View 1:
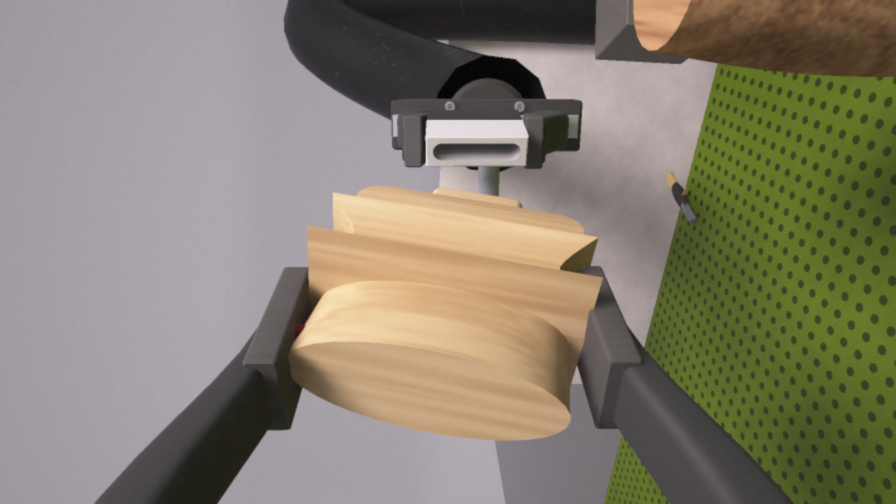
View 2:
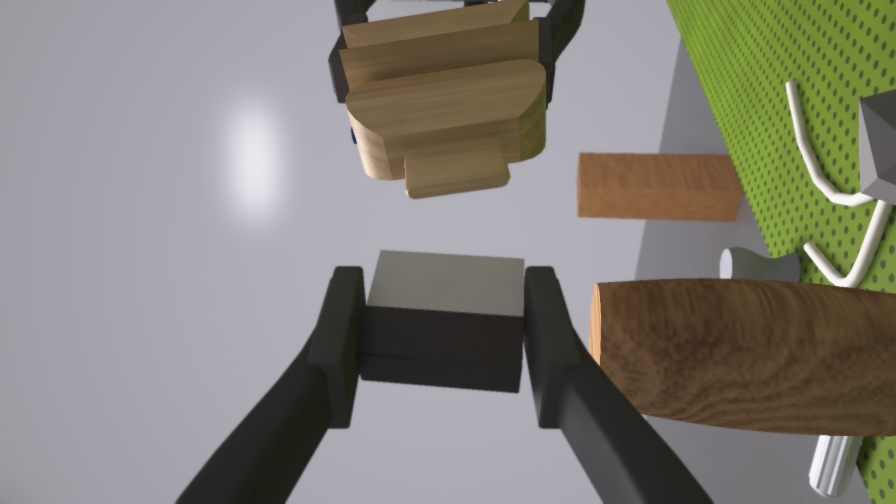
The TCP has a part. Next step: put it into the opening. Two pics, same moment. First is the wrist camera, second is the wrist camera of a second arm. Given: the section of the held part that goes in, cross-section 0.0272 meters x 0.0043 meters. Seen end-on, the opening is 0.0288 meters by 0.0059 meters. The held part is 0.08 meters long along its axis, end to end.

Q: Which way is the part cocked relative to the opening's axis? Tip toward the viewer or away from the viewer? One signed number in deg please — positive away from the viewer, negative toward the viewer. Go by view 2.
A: -1
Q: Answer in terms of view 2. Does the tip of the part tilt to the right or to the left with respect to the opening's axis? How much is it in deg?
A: Right, 10°
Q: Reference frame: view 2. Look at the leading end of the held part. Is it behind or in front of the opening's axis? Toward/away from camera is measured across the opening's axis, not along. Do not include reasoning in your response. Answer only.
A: In front
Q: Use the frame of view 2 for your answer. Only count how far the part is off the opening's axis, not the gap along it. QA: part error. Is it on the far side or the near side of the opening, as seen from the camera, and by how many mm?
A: Near side, 6 mm
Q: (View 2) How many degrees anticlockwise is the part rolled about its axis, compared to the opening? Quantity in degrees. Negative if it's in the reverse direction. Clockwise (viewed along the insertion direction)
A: -6
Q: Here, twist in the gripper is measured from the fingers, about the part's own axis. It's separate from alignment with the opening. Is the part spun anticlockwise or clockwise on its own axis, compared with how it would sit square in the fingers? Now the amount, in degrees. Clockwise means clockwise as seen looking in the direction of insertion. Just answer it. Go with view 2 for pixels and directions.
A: Clockwise, 6°
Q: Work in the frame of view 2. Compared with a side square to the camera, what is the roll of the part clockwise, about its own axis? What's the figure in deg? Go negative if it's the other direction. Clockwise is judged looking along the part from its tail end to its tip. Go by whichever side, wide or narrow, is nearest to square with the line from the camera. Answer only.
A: 1
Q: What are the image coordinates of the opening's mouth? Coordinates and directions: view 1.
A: (476, 151)
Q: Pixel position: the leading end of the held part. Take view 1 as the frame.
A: (477, 199)
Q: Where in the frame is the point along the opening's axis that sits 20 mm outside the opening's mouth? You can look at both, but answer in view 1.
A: (480, 176)
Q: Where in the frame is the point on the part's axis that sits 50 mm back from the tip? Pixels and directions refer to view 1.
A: (450, 295)
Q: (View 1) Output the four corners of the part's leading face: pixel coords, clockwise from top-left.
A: (437, 186), (520, 200), (518, 212), (436, 198)
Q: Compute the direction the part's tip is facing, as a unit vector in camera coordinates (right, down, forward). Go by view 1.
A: [0.17, -0.51, 0.84]
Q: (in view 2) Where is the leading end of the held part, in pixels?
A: (458, 187)
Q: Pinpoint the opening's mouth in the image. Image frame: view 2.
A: (452, 268)
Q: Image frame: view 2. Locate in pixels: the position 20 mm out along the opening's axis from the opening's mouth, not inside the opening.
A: (460, 211)
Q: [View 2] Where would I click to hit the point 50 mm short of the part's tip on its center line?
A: (444, 85)
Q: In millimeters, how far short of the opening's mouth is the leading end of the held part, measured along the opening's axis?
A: 22 mm
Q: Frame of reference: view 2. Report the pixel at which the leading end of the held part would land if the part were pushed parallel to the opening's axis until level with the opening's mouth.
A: (449, 248)
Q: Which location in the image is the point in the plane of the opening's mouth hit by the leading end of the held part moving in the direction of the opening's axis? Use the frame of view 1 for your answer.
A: (474, 170)
